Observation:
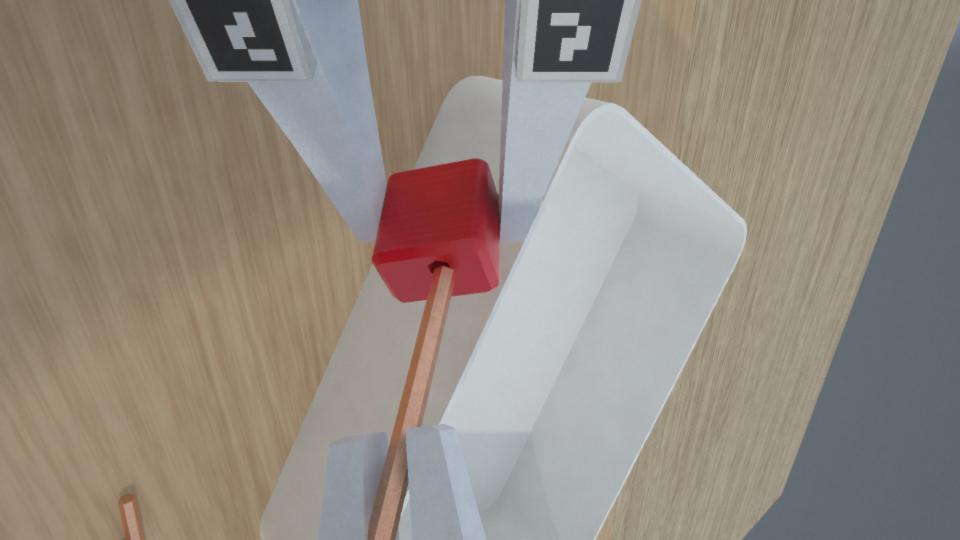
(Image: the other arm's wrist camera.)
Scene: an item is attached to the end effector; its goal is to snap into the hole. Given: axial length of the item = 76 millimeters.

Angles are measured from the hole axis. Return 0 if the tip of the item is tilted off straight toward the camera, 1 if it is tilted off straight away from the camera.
0
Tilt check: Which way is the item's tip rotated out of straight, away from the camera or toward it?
The tip is rotated 7° toward the camera.
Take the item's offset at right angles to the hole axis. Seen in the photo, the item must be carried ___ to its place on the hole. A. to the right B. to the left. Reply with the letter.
B
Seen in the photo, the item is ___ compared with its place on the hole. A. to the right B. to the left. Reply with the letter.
A
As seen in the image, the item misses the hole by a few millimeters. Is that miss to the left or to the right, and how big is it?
To the right, 1.7 mm
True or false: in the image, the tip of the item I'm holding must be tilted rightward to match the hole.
False
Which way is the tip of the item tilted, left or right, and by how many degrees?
Right, 7 degrees
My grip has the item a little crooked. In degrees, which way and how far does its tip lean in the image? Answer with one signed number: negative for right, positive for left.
-7°
